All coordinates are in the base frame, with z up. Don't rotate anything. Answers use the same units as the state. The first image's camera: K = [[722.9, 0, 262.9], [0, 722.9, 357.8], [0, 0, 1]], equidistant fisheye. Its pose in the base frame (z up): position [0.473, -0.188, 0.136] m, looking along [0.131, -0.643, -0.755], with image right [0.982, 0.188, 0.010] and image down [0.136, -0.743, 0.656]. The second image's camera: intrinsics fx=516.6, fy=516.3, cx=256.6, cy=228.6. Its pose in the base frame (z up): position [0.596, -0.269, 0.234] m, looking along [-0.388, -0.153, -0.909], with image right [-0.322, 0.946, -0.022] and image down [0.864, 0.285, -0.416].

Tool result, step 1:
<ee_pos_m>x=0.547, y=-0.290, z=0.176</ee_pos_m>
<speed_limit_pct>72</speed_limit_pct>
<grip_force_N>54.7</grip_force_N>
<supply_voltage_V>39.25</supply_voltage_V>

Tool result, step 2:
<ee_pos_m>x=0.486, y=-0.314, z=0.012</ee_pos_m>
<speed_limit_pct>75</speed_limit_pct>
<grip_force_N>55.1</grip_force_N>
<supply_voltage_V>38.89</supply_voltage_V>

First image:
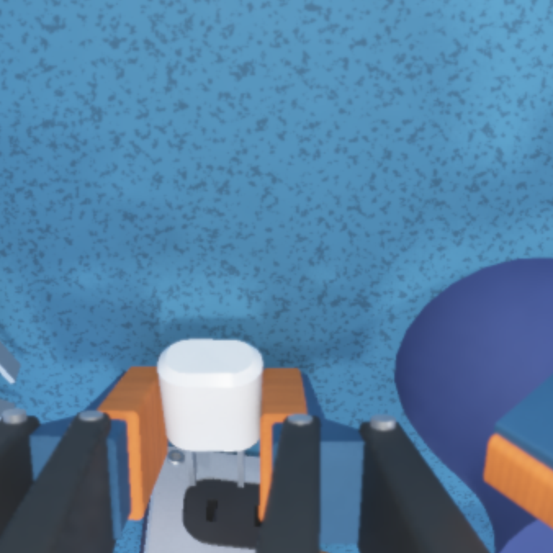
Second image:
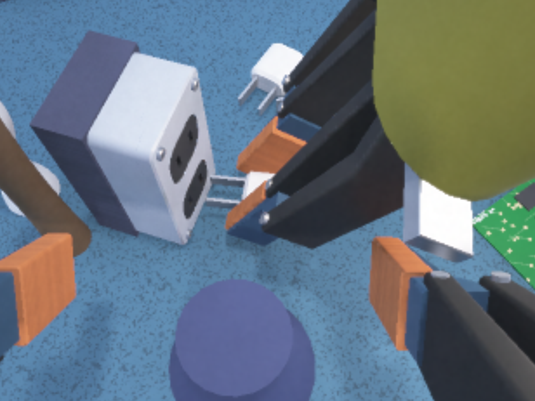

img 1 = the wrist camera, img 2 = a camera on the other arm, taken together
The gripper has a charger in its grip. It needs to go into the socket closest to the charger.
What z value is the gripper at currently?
0.012
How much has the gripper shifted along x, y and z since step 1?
x=-0.061, y=-0.024, z=-0.164
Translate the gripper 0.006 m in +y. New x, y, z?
x=0.486, y=-0.308, z=0.012
